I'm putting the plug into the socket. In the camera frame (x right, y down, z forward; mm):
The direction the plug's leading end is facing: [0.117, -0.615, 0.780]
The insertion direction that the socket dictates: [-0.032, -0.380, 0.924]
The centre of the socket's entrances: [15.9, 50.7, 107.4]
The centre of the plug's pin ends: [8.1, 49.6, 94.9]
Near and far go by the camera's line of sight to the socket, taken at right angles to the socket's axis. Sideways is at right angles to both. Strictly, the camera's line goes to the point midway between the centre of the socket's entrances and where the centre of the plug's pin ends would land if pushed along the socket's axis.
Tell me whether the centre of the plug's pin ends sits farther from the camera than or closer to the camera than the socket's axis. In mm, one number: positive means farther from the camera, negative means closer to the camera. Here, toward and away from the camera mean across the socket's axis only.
-7.1
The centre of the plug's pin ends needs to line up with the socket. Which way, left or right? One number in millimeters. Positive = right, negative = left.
7.0
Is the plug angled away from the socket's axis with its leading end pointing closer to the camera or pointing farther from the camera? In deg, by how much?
Closer, 14°
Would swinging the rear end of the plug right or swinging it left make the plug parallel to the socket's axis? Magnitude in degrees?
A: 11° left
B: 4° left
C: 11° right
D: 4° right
C
